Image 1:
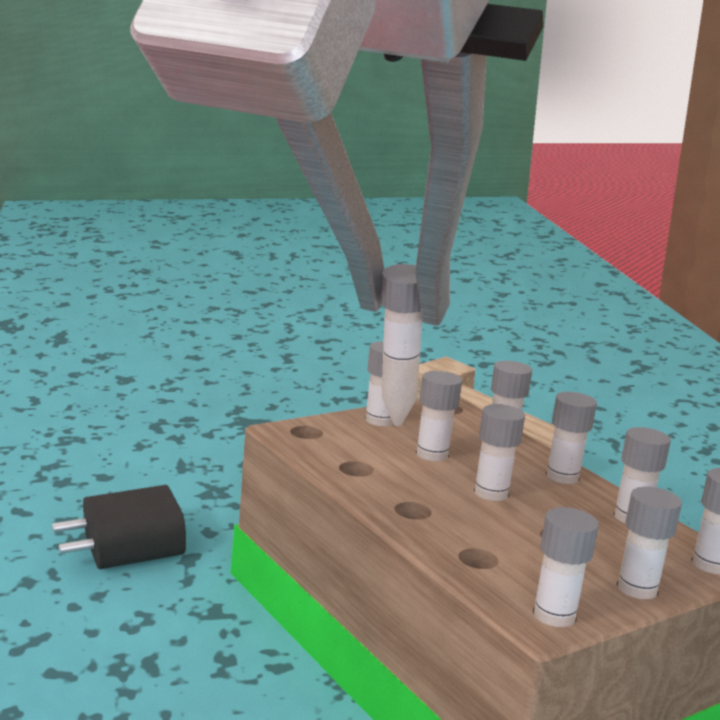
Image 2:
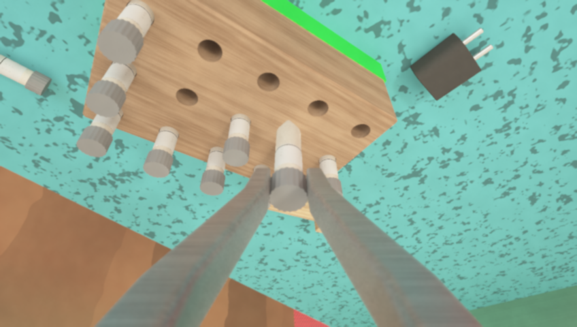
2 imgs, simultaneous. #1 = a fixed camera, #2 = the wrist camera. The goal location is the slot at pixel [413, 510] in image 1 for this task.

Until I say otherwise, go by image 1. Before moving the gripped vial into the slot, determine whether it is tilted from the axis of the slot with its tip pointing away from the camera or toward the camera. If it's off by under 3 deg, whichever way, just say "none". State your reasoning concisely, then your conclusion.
If it were straight, the gripped vial would be seen about 68° from end-on
It's seen about 57° from end-on
Its rear end leans 68 - 57 = 11° toward the camera, so its tip points away from the camera
Answer: away
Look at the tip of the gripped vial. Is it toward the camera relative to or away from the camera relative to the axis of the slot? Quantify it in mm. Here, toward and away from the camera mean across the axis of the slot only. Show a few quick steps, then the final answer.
Image 1: tip at [397, 423], slot at [413, 510]
Image 2: tip at [288, 122], slot at [268, 82]
Let g be the gap along the axis, d the offset away from image 1's camera, and s the offset to the right in image 1
s ≈ -9.6 mm
In image 1 it looks 31.1 mm out along the axis: 0.89 g + 0.45 d + 0.01 s = 31.1
In image 2 it looks 21.4 mm out along the axis: 0.57 g + 0.75 d + 0.33 s = 21.4
Solving: g = 30.0 mm, d = 9.9 mm
Answer: away, 9.9 mm
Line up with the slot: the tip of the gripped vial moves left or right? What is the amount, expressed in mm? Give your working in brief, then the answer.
Tip at [397, 423], slot at [413, 510]
Gap along the axis ≈ 29.9 mm
Pushed straight in, it lands at [389, 495]
Its miss has a component of 25.5 px left
Scale that way ≈ 2.66 px/mm
Offset = 25.5 / 2.66 = 9.6 mm
Answer: right, 9.6 mm
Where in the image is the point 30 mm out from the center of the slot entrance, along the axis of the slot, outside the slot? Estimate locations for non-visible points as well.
[422, 436]
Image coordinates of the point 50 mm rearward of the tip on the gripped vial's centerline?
[404, 302]
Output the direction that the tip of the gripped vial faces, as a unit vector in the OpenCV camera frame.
[-0.03, 0.87, 0.49]
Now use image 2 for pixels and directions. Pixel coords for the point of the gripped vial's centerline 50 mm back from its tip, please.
[288, 180]
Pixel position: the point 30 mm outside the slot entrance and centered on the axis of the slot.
[266, 114]
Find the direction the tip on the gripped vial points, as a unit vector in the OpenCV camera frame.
[0.00, -0.62, 0.78]
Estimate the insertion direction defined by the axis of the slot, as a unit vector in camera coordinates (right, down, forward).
[-0.01, -0.76, 0.65]
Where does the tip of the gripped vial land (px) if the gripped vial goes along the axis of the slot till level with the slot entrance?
[288, 90]
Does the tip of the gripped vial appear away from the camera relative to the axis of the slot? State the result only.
yes
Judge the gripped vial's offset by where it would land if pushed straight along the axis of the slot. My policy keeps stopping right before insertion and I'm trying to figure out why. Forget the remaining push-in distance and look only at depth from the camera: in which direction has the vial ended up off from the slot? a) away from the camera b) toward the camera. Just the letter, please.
a
